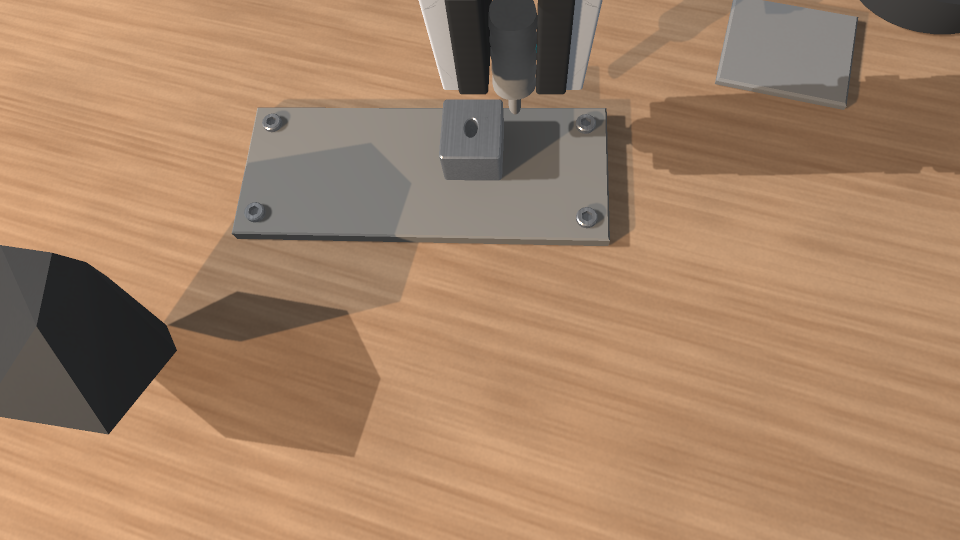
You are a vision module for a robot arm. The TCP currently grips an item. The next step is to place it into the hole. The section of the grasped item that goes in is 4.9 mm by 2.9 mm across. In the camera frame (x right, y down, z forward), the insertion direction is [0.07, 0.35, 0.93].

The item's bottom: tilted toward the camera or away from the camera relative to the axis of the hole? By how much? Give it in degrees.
0.0°

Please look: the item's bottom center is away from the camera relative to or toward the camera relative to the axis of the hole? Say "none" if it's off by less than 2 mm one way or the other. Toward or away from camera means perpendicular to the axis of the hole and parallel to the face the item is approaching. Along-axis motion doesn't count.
Away

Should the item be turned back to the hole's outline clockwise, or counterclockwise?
clockwise

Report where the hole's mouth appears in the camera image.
(471, 127)

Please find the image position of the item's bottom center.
(514, 106)

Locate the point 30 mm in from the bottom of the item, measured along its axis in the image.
(512, 14)

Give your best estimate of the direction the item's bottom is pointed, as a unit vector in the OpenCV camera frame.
[0.07, 0.35, 0.93]

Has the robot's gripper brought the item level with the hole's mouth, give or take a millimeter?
Yes

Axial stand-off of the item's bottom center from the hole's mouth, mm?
0.2 mm

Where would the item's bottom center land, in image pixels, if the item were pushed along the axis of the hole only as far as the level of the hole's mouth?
(514, 106)

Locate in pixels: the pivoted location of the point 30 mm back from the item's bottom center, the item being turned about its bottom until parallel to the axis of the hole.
(512, 14)
